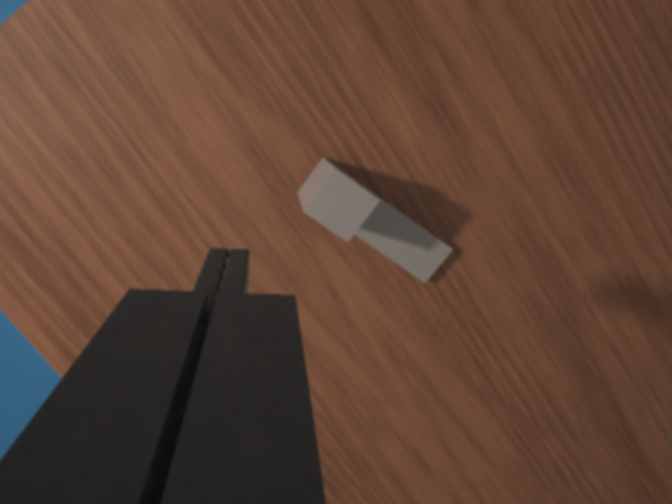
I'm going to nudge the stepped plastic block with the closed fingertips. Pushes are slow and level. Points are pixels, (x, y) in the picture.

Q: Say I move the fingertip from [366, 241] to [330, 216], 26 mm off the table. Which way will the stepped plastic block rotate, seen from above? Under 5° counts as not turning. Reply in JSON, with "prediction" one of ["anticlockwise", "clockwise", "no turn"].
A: {"prediction": "clockwise"}
